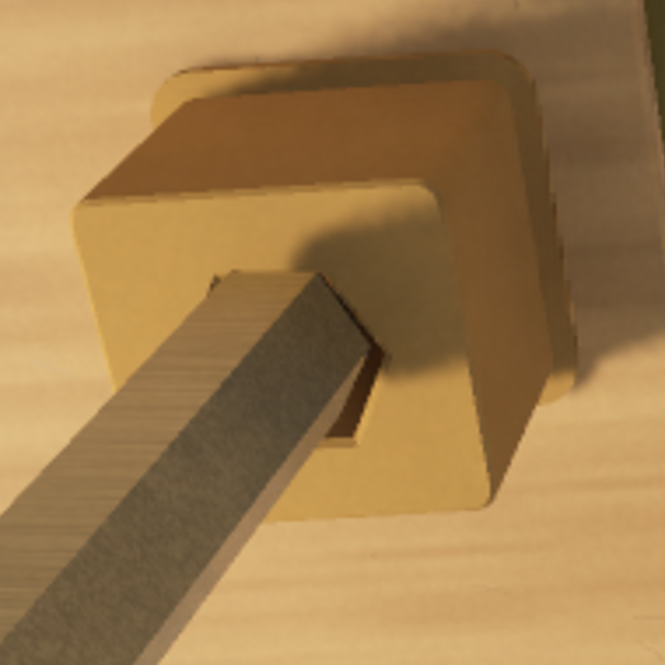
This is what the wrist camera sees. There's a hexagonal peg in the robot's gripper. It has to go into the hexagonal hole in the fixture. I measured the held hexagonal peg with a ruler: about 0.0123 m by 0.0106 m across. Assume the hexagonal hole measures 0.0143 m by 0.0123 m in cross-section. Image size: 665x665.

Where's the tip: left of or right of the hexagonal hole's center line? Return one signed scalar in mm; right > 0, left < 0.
1.1
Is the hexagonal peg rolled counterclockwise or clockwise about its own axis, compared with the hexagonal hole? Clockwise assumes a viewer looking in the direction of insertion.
Clockwise
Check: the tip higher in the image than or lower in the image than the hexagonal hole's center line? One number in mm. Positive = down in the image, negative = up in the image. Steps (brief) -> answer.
Tip at (288, 341), hexagonal hole at (287, 362)
Gap along the axis ≈ 3.0 mm
Pushed straight in, it lands at (297, 327)
Its miss has a component of 34.8 px up in the image
Scale that way ≈ 13.56 px/mm
Offset = 34.8 / 13.56 = 2.6 mm
Answer: -2.6
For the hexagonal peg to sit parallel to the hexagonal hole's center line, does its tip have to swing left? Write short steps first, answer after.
Tip at (288, 341)
50 mm back along its center line: (32, 650)
If it were straight, that would be at (70, 647)
The difference has a component of 39.1 px left
At about 18.0 px/mm, that's 39.1 / 18.0 = 2.2 mm
Its rear end leans asin(2.2 / 50) = 3° that way, so its tip points right
Answer: Yes
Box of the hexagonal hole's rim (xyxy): [195, 276, 380, 444]
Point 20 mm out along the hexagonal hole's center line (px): (215, 465)
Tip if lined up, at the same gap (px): (277, 376)
